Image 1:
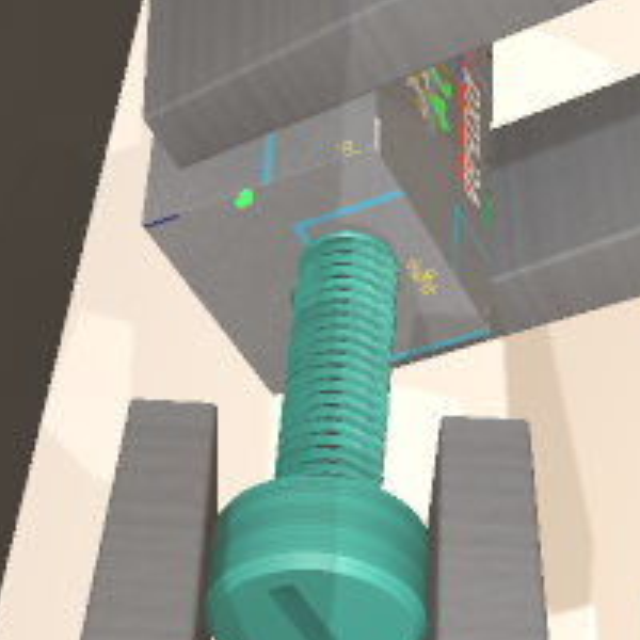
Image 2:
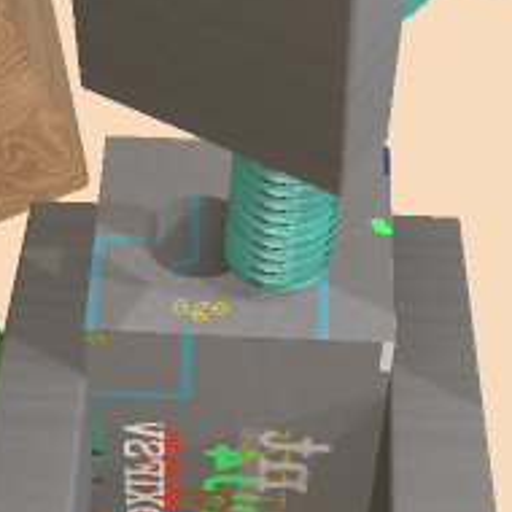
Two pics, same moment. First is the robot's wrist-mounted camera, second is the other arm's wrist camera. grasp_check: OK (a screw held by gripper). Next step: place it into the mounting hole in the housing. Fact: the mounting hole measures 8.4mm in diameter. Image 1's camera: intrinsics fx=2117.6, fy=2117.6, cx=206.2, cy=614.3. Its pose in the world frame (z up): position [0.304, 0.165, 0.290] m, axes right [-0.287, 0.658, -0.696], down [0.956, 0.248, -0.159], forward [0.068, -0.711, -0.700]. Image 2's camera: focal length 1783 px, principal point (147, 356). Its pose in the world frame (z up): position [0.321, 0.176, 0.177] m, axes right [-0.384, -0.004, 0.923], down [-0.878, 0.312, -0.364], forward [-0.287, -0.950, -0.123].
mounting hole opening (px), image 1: (342, 304)
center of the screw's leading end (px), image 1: (348, 265)
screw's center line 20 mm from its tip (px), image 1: (329, 463)
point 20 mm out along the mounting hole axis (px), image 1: (331, 503)
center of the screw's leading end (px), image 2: (276, 254)
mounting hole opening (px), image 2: (199, 236)
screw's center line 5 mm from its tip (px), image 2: (283, 207)
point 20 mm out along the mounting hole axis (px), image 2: (203, 33)
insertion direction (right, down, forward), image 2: [0.01, 0.62, 0.78]
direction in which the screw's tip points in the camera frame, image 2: [-0.03, 0.63, 0.78]
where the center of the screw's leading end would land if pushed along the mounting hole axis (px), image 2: (275, 273)
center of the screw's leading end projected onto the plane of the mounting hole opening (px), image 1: (349, 245)

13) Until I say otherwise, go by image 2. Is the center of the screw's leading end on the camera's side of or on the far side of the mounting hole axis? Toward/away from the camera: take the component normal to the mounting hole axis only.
camera's side

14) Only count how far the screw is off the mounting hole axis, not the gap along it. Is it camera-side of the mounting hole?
Yes.

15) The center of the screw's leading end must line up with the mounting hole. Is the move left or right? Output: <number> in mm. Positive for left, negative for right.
5.8

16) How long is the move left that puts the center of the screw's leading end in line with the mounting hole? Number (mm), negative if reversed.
5.8

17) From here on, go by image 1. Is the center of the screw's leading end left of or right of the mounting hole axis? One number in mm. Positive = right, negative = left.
0.3

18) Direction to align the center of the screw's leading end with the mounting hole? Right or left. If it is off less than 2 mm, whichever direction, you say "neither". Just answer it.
neither
